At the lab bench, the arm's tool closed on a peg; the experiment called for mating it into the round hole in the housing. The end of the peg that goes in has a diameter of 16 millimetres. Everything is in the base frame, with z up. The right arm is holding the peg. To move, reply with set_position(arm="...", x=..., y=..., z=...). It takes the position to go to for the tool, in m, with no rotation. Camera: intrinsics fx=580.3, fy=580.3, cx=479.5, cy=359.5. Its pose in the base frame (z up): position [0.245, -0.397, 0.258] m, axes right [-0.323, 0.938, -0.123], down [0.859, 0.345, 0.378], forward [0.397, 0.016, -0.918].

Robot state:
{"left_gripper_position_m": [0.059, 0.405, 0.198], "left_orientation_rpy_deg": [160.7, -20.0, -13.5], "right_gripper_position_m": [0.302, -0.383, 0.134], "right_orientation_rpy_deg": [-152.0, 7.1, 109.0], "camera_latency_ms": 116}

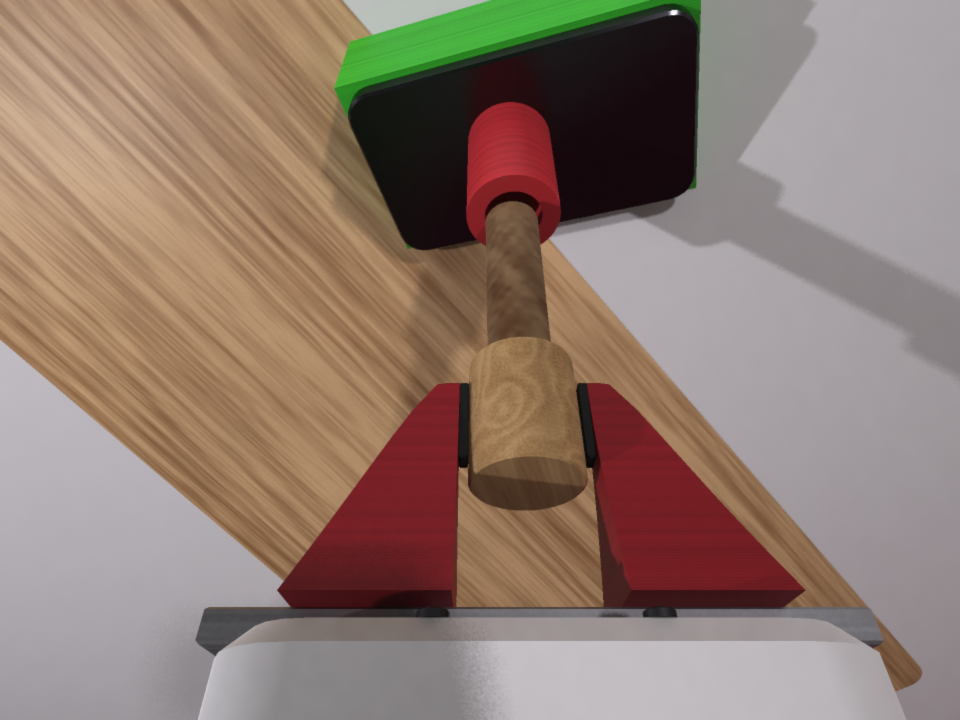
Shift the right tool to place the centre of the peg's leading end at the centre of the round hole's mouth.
set_position(arm="right", x=0.301, y=-0.383, z=0.132)

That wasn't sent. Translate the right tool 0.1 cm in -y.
set_position(arm="right", x=0.302, y=-0.384, z=0.134)
